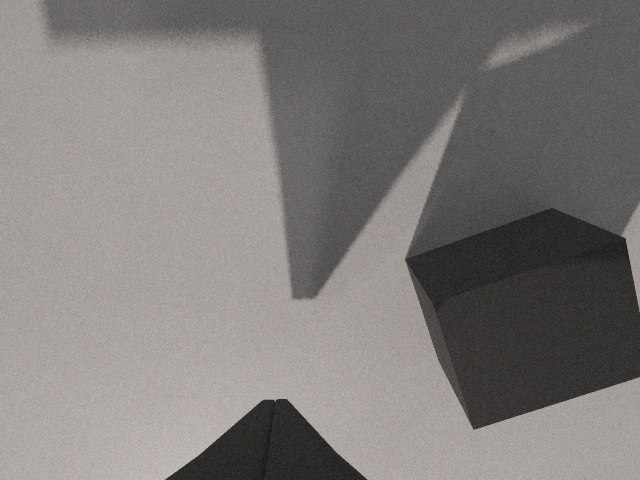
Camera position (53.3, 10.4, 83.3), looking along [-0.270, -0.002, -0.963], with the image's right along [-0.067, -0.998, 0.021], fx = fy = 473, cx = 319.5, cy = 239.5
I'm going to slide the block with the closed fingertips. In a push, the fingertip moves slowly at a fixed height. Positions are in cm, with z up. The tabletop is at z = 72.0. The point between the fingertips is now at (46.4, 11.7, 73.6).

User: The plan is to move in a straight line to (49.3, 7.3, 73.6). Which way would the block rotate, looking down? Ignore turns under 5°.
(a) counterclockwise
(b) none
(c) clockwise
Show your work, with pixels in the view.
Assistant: The push goes from (275, 409) to (462, 285).
In the view, it goes mostly right.
The center of mass is at (515, 310). Projected to the push's height, it's at (519, 314).
The push's line passes above the center of mass.
Pushing right, above the center of mass, turns it clockwise.
Answer: c
